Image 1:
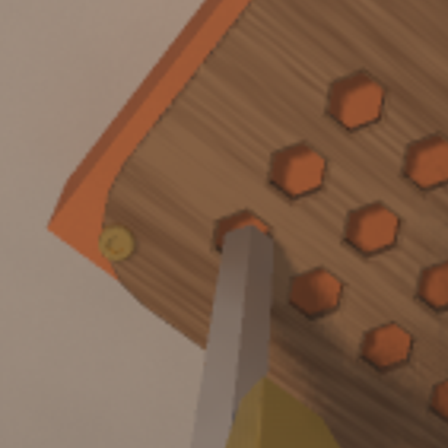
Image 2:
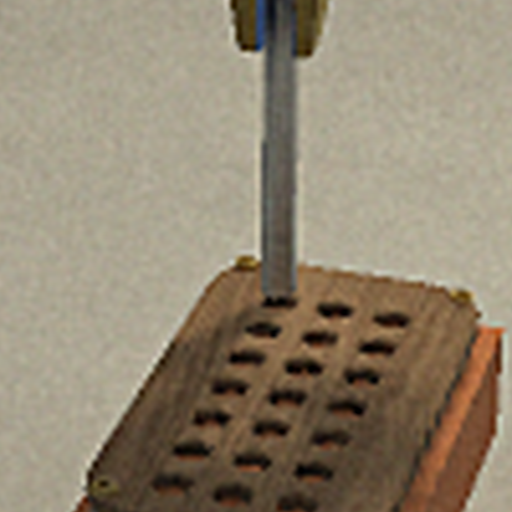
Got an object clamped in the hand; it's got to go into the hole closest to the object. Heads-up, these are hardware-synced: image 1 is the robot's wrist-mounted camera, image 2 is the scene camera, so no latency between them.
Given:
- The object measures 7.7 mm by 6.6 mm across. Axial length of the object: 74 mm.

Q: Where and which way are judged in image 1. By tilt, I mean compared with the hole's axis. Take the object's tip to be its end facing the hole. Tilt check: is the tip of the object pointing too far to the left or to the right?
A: right

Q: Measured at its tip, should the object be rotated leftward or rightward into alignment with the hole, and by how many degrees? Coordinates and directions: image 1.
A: Leftward, 2.8°
